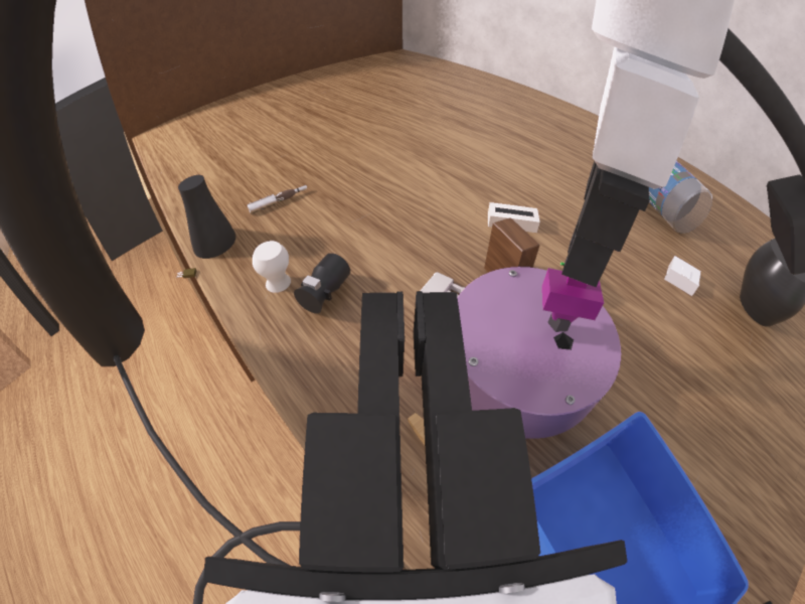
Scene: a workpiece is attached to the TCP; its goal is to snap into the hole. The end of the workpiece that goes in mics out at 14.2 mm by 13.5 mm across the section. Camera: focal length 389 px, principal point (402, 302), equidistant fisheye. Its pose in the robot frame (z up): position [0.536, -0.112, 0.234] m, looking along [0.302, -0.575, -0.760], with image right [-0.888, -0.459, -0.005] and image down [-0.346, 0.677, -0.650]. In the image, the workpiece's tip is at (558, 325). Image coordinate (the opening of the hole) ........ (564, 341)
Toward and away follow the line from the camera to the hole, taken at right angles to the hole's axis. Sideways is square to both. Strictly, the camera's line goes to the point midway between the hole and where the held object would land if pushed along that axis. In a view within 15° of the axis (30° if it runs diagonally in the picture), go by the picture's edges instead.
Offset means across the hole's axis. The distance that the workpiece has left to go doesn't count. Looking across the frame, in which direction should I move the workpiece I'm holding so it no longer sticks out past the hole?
To the right.
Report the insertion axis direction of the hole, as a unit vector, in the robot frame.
[0.00, 0.00, -1.00]
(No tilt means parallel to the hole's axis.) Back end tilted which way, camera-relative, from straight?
Away from the camera.
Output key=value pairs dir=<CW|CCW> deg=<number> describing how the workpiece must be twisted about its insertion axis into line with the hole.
dir=CW deg=14
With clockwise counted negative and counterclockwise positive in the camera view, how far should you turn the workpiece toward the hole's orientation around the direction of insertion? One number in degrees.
-14°
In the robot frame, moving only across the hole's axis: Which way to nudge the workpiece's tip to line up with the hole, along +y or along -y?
+y
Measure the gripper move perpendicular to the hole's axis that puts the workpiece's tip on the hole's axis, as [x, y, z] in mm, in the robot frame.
[-7.6, 5.6, 0.0]
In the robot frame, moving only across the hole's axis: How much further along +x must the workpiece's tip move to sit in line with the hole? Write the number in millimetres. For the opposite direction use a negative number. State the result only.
-7.6
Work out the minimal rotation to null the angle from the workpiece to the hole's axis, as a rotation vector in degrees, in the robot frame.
[-5, 0, 0]
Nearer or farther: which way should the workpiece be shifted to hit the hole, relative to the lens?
Nearer
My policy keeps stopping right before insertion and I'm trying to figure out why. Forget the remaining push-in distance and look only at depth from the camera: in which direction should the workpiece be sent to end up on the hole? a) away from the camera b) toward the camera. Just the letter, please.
b
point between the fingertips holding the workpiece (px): (582, 264)
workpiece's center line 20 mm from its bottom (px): (568, 303)
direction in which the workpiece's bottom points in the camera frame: [-0.03, 0.71, 0.70]
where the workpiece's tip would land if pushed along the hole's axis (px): (555, 331)
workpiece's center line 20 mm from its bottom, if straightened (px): (567, 305)
